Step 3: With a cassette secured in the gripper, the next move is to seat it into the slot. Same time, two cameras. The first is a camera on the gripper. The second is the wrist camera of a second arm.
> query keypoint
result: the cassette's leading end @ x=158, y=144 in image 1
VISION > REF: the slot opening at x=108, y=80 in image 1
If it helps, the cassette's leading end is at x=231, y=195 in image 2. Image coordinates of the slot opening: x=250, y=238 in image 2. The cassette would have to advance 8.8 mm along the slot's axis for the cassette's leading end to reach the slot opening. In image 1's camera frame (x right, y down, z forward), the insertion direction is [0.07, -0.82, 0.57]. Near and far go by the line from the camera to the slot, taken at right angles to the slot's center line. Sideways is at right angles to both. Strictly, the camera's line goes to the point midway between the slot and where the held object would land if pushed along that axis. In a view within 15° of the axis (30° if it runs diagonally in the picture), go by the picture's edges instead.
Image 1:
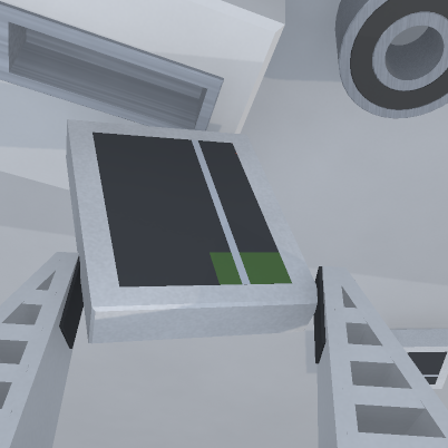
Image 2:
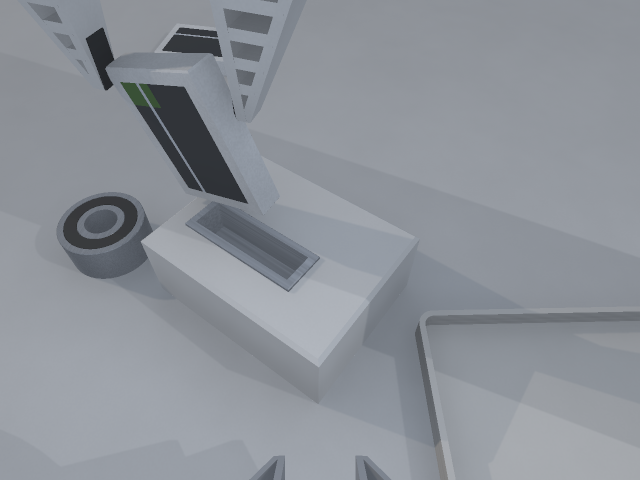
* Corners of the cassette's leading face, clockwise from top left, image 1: x=69, y=120, x=243, y=135, x=234, y=164, x=68, y=154
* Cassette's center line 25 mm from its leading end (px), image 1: x=177, y=209
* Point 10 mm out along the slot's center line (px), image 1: x=100, y=104
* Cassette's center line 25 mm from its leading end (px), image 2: x=202, y=145
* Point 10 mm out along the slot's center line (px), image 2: x=247, y=222
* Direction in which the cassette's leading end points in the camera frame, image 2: [0.29, 0.66, 0.69]
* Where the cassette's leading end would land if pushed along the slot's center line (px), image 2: x=233, y=210
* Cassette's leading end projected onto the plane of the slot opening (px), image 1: x=163, y=123

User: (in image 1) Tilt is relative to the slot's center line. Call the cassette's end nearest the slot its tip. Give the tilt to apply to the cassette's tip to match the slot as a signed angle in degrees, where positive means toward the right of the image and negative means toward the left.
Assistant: +16°

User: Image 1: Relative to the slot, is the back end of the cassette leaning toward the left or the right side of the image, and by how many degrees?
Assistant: Toward the right side, 16 degrees

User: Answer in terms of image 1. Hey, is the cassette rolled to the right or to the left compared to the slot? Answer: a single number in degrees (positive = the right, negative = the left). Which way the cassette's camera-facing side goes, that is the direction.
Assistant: -3

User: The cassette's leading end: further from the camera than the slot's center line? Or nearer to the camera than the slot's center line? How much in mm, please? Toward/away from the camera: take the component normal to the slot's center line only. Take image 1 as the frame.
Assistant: 6.3 mm further

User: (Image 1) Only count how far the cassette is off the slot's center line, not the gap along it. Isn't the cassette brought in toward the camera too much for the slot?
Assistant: No

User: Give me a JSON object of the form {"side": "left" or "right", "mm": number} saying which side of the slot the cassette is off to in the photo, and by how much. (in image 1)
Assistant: {"side": "right", "mm": 16.1}

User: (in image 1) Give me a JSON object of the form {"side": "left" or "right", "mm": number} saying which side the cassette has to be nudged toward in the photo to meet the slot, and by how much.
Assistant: {"side": "left", "mm": 16.1}

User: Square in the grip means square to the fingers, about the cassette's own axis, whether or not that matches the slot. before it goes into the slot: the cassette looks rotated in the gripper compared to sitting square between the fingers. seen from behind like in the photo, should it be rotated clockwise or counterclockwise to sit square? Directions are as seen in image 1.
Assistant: counterclockwise

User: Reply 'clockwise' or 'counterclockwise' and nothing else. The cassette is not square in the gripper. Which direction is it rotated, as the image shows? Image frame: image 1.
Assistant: clockwise

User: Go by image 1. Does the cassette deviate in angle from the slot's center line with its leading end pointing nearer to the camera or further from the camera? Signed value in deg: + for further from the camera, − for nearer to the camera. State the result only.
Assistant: 8

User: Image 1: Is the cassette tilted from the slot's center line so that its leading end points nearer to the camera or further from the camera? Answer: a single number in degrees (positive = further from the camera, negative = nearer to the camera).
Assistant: 8

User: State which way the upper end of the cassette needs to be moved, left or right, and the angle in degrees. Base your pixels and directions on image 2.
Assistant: Right, 16 degrees
